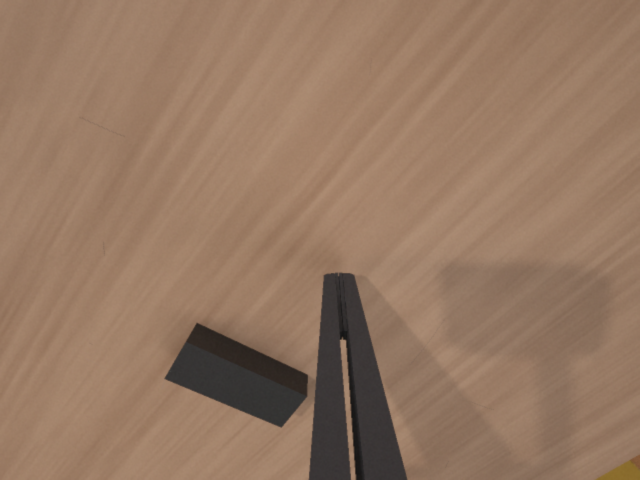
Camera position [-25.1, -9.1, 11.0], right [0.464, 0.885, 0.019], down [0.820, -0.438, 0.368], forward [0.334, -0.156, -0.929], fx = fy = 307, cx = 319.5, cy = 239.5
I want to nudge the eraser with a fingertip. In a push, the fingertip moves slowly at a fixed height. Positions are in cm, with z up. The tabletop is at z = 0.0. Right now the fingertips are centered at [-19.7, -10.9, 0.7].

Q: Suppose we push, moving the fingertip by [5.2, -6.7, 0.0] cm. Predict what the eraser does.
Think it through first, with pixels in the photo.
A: The push goes from [338, 277] to [259, 422].
In the photo, it goes mostly down.
The center of mass is at [240, 376].
The push's line passes right of the center of mass.
Pushing down, right of the center of mass, turns it clockwise.
Answer: It slides, and turns clockwise by about 55° (seen from above).

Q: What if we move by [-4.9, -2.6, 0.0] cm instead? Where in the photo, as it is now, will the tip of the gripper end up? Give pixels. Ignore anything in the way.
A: [207, 198]
